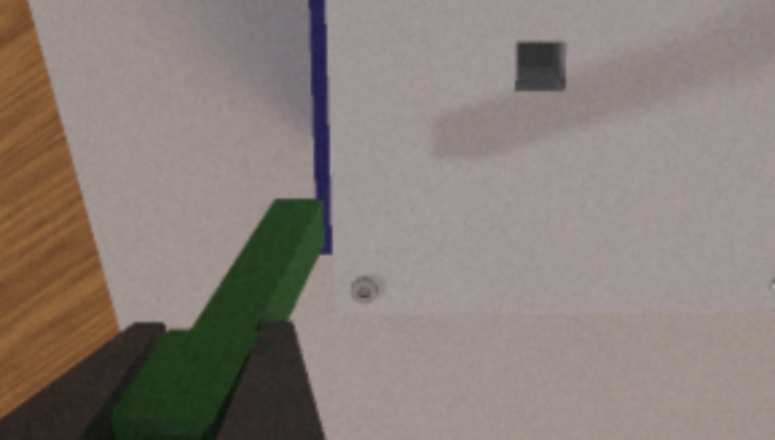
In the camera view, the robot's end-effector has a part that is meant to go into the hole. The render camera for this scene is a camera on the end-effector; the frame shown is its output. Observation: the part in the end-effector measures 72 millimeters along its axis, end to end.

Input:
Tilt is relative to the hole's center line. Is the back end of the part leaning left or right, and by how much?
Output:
Left, 6.8°
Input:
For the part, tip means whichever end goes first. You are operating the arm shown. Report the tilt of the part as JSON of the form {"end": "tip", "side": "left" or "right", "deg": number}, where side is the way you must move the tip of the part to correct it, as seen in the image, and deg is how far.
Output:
{"end": "tip", "side": "left", "deg": 6.8}
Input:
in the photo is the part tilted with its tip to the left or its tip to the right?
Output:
right
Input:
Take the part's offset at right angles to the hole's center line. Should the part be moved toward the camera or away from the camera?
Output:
toward the camera
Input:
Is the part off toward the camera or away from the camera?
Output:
away from the camera
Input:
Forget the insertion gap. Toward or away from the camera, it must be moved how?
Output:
Toward the camera
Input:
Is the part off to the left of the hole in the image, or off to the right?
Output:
It's off to the left.
